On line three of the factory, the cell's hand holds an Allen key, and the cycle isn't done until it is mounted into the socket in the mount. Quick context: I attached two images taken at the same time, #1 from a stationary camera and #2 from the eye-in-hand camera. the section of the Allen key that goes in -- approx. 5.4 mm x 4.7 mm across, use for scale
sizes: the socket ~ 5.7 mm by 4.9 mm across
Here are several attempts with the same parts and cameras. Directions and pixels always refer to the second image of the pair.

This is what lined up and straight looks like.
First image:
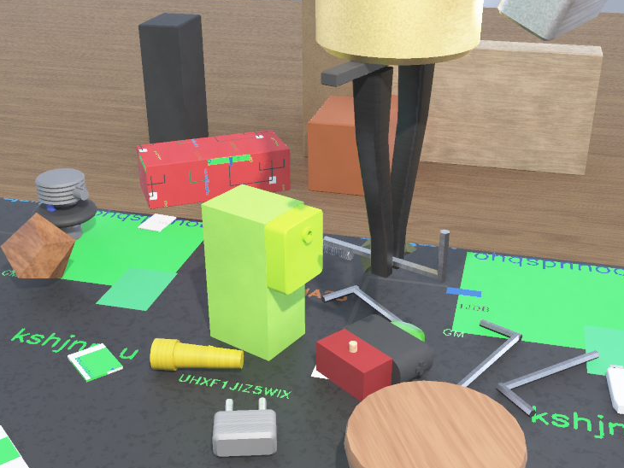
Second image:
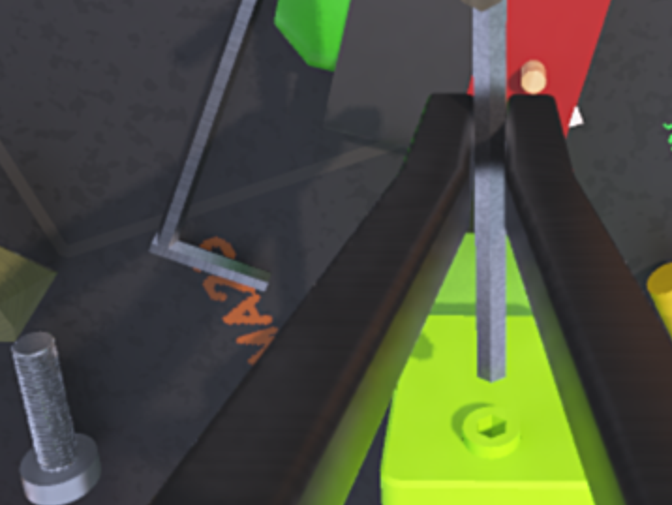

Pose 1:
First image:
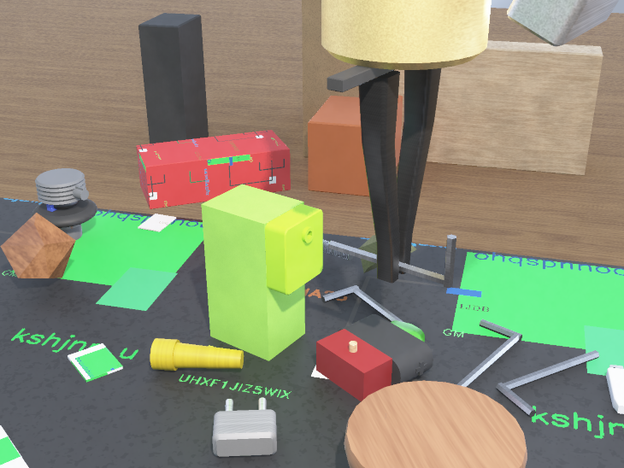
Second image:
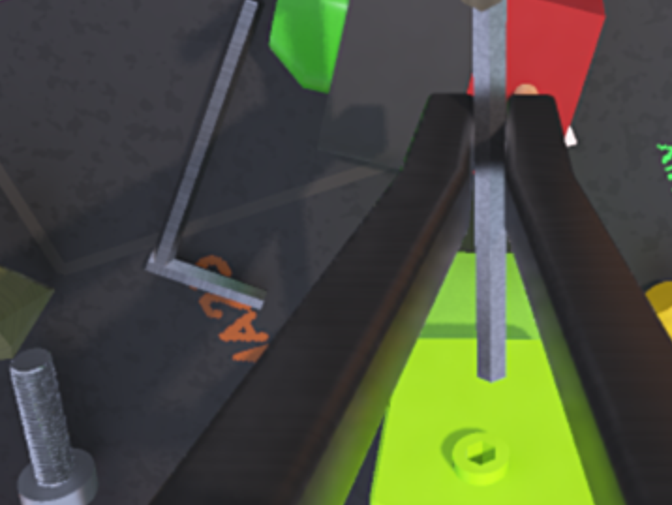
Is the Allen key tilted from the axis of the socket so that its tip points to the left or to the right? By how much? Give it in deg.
0°
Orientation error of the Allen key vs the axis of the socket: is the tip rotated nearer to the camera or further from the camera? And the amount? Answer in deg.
0°
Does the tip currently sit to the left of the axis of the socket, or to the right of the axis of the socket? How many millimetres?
2 mm right
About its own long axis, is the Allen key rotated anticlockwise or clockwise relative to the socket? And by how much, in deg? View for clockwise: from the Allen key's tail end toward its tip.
0°
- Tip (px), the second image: (491, 373)
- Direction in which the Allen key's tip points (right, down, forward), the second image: [-0.01, 0.91, 0.40]

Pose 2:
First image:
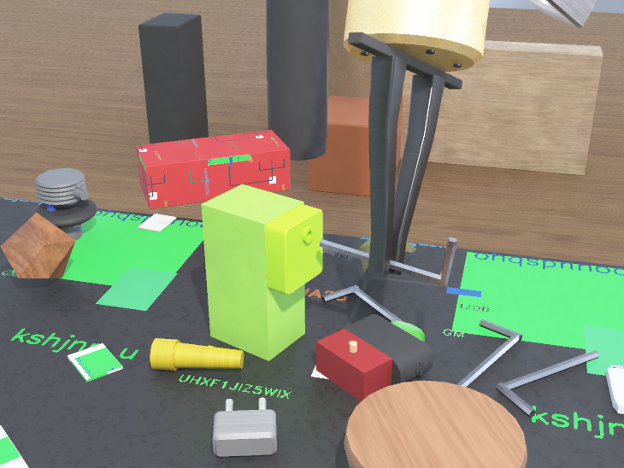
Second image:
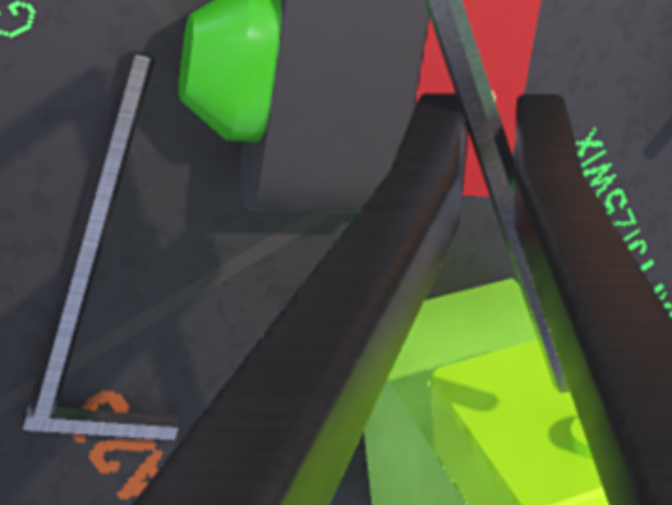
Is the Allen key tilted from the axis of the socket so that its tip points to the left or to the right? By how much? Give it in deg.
14° right
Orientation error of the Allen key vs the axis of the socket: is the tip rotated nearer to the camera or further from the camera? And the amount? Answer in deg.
1° nearer
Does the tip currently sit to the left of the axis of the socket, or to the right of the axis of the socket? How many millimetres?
5 mm left
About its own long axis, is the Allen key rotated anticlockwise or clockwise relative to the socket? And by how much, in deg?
1° clockwise
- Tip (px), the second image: (569, 384)
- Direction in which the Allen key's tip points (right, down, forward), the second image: [0.29, 0.93, 0.23]

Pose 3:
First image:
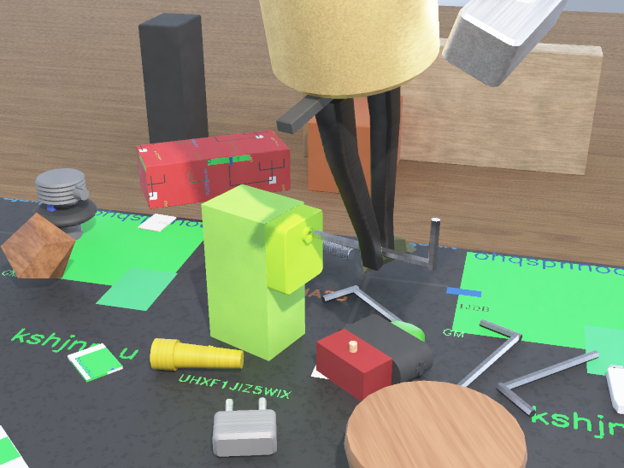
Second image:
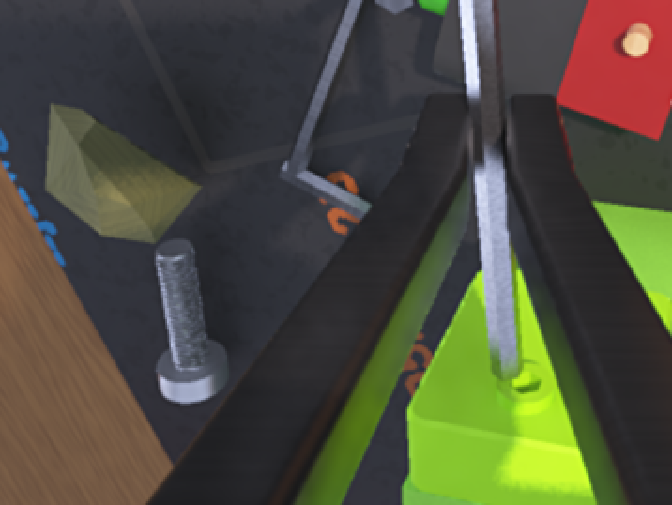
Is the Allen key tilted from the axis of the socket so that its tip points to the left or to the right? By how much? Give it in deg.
4° right
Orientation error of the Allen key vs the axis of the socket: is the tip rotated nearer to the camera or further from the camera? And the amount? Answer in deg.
0°
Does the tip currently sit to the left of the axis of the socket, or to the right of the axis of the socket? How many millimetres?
3 mm left
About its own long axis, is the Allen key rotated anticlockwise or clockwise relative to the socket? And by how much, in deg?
3° clockwise
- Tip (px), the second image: (507, 372)
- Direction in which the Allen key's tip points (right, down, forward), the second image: [0.05, 0.91, 0.41]

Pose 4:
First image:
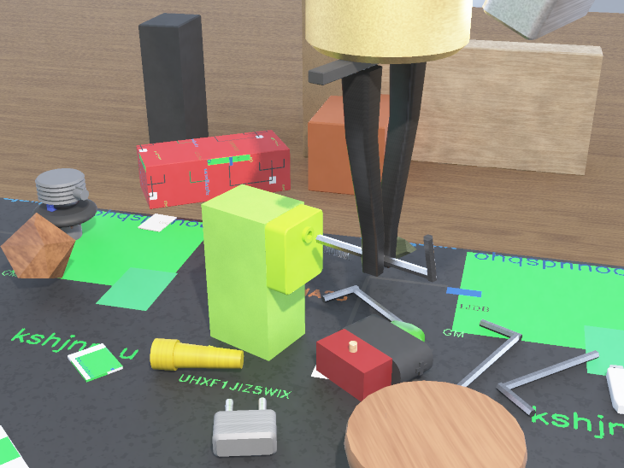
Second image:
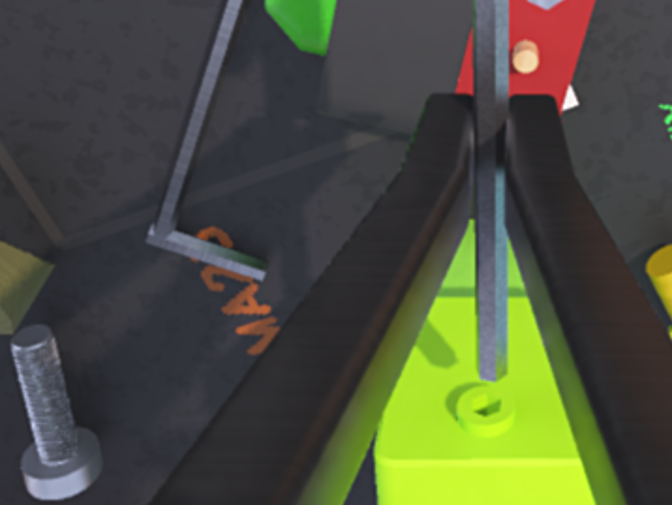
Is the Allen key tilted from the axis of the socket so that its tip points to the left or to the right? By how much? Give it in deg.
1° left
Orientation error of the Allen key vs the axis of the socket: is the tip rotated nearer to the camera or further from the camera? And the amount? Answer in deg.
0°
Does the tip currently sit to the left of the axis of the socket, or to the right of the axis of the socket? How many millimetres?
1 mm right
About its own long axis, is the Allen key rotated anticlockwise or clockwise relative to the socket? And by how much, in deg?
16° anticlockwise
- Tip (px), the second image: (491, 373)
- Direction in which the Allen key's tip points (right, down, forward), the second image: [-0.01, 0.91, 0.40]
